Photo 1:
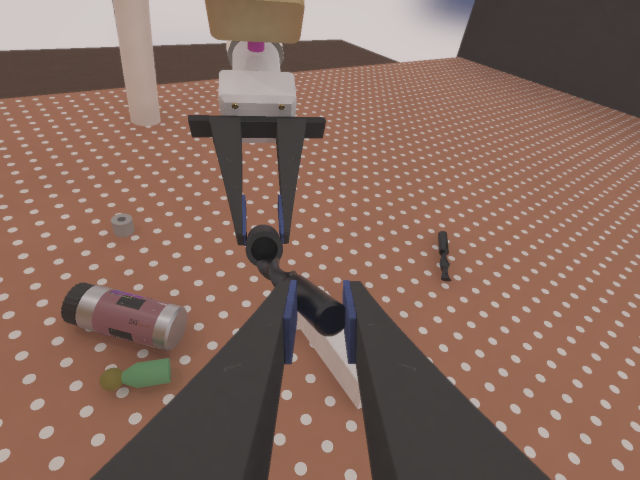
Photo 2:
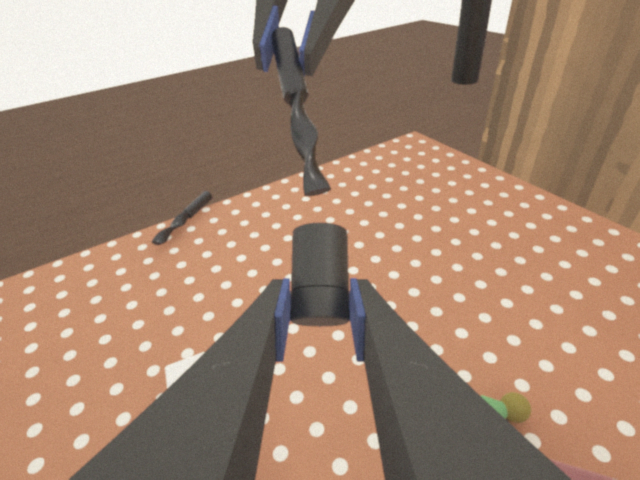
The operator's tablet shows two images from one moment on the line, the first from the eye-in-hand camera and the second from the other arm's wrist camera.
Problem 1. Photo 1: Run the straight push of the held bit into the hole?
No. Tilt the held bit's rear end 12° left, pivoting on its leading end. Shift the held bit 4.3 mm up in the image. Then guide it straight in.
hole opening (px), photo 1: (264, 249)
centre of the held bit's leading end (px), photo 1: (267, 264)
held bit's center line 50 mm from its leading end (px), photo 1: (294, 287)
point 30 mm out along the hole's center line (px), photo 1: (265, 260)
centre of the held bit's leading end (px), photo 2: (317, 192)
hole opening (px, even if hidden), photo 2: (320, 233)
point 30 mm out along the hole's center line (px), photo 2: (320, 168)
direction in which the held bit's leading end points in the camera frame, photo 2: [0.20, 0.92, -0.34]
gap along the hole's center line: 20.9 mm
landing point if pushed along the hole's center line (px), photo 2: (317, 237)
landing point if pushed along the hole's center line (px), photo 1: (266, 256)

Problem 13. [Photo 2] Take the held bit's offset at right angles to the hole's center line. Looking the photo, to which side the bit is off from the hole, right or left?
Left
